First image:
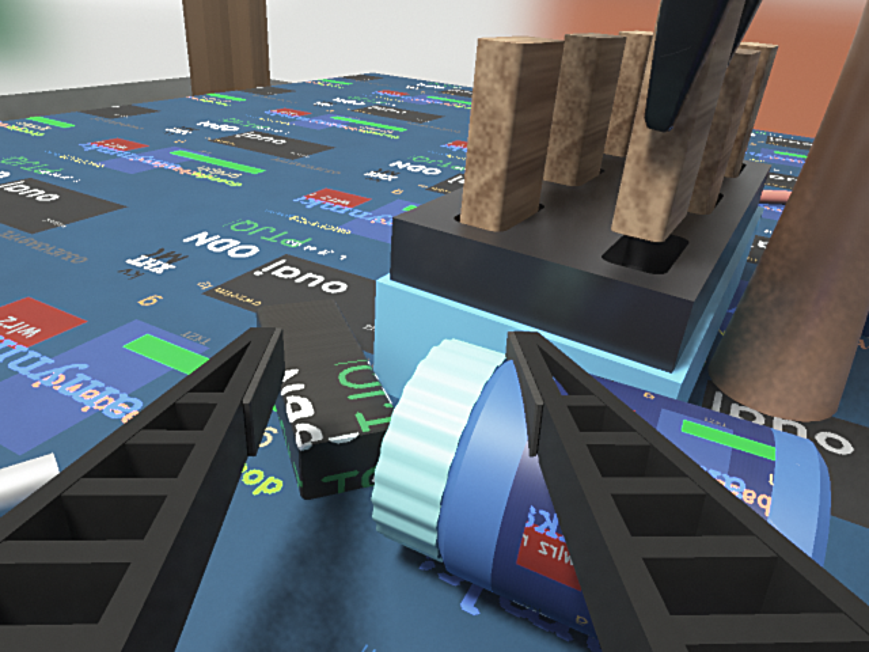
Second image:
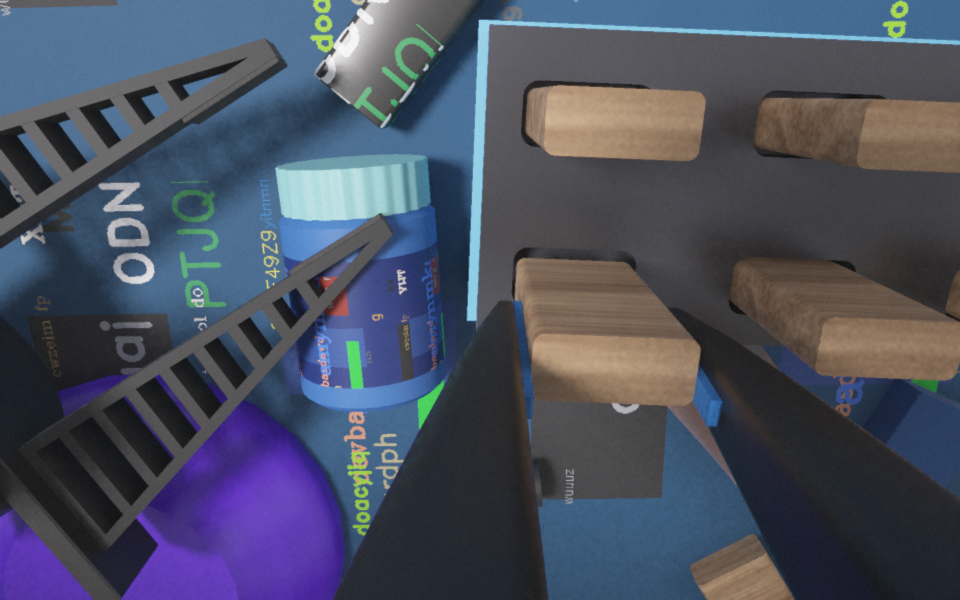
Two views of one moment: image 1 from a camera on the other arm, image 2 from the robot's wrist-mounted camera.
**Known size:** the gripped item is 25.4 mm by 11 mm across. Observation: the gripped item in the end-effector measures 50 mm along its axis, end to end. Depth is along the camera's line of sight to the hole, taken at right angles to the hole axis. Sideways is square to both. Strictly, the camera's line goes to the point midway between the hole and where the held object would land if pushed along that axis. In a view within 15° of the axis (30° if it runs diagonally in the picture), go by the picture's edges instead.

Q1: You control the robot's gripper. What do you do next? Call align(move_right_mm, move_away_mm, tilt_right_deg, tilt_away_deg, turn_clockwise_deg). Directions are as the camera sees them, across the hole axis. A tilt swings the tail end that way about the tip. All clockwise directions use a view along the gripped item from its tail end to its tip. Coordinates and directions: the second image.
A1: align(0.7, 1.1, 0, 0, 0)
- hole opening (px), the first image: (647, 248)
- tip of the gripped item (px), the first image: (650, 221)
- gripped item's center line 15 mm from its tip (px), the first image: (667, 152)
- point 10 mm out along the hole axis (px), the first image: (658, 206)
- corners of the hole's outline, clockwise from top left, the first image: (597, 259), (633, 225), (691, 239), (663, 277)
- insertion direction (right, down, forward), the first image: [-0.07, 0.87, 0.48]
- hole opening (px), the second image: (573, 278)
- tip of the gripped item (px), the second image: (572, 283)
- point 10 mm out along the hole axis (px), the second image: (579, 290)
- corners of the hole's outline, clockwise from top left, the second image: (514, 246), (637, 251), (631, 310), (510, 305)
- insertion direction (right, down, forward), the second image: [0.01, -0.28, 0.96]
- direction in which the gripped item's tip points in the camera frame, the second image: [0.01, -0.28, 0.96]
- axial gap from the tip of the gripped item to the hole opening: 0.0066 m
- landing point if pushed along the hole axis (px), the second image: (568, 276)
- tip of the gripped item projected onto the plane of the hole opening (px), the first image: (643, 249)
